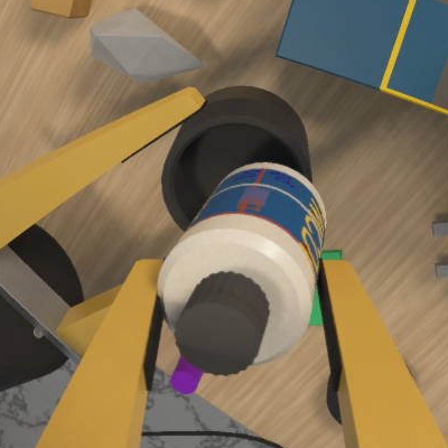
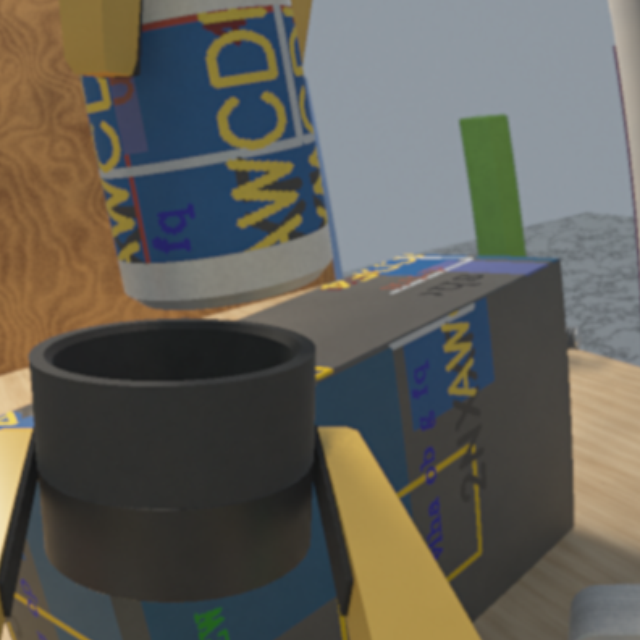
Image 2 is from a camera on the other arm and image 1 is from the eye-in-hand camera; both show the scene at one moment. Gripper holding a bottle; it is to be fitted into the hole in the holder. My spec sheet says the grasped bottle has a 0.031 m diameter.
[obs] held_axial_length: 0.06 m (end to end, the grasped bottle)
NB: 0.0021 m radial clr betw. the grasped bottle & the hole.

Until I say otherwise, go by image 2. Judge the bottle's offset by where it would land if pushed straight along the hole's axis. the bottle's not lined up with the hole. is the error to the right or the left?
to the right
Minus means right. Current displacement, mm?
-8.7 mm
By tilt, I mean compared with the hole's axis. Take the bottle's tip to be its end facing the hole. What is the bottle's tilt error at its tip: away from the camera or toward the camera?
The tip is off by 3° away from the camera.
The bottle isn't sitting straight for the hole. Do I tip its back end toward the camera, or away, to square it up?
Away
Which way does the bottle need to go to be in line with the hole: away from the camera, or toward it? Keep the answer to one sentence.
It needs to go toward the camera.
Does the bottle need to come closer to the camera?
Yes.
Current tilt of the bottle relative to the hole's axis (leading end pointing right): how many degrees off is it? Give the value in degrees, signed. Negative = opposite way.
+9
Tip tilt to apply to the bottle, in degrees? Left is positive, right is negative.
+9°
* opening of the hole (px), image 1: (236, 187)
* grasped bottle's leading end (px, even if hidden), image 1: (268, 216)
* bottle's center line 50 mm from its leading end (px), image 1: (227, 312)
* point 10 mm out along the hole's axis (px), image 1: (234, 203)
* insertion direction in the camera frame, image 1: [0.05, -0.53, 0.84]
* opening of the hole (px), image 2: (172, 346)
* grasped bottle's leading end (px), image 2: (230, 283)
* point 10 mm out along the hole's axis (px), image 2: (170, 278)
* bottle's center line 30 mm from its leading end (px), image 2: (193, 82)
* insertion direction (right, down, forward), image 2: [0.03, 0.95, 0.32]
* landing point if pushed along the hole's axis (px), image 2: (231, 338)
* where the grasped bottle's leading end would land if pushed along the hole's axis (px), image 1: (268, 203)
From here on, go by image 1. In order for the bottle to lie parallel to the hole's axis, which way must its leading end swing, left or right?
left
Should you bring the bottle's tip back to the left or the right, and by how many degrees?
The left, 8°
